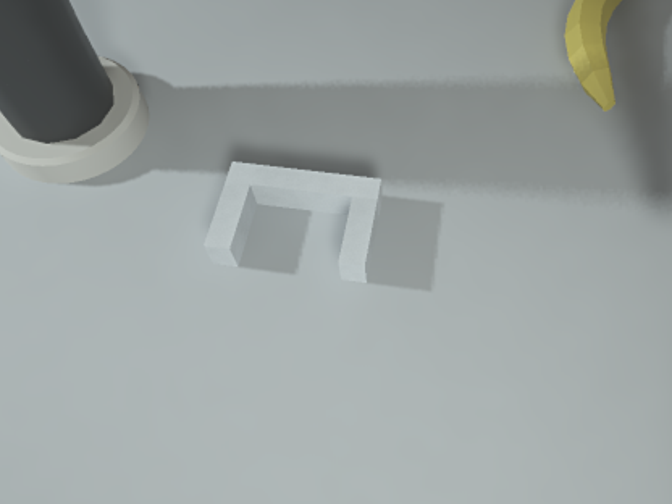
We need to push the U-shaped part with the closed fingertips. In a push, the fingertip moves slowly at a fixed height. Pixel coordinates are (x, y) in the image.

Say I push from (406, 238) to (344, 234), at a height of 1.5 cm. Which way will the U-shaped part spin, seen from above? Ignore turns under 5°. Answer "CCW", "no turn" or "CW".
CW
